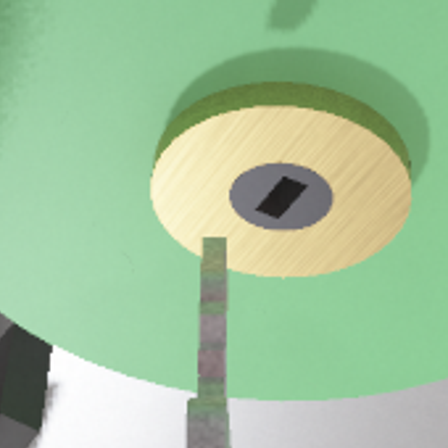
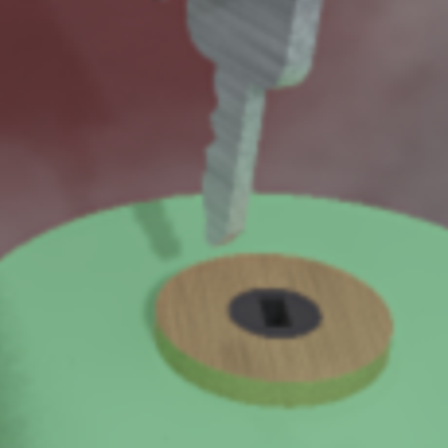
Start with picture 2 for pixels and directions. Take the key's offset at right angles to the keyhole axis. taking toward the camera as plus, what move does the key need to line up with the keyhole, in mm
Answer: -1 mm

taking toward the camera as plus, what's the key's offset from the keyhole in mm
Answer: +1 mm

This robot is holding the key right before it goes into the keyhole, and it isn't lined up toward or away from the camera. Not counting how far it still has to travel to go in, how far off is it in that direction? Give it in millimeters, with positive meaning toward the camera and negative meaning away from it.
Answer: +1 mm

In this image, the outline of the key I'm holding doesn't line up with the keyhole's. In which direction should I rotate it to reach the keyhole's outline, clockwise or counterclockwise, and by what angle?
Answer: Clockwise, 30°.

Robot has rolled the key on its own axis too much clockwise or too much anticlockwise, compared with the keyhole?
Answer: anticlockwise

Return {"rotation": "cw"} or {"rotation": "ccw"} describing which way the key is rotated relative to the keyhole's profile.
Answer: {"rotation": "ccw"}

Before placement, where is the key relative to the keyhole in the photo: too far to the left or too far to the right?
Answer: It's too far to the left.

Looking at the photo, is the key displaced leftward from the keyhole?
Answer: Yes

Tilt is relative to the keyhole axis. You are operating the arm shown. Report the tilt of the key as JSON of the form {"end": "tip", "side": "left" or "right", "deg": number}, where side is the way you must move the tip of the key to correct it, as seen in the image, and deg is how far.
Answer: {"end": "tip", "side": "right", "deg": 3}

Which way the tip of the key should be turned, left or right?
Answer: It should be turned to the right.

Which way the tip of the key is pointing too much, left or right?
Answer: It points too much to the left.
